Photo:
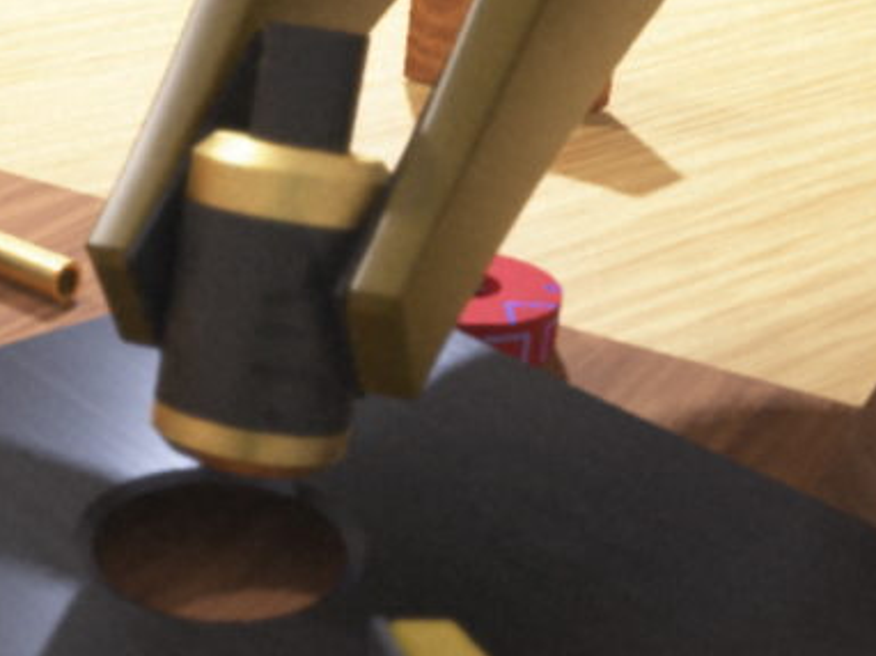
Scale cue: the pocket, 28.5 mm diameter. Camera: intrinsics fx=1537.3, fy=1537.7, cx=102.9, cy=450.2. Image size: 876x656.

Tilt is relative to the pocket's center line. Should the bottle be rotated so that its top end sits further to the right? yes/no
no
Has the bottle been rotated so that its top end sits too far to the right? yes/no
yes
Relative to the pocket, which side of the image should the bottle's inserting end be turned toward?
Right
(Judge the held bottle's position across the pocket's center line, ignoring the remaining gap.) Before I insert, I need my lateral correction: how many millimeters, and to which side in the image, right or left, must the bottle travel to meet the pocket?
2.2 mm, left
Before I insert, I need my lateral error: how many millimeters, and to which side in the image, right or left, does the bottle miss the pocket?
2.2 mm, right
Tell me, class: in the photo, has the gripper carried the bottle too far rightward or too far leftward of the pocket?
It has carried it too far rightward.
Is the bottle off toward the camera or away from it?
away
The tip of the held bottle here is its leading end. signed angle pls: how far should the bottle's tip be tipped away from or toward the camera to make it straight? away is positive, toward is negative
+14.7°
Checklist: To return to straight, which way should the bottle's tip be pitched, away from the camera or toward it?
The tip should be pitched 14.7° away from the camera.
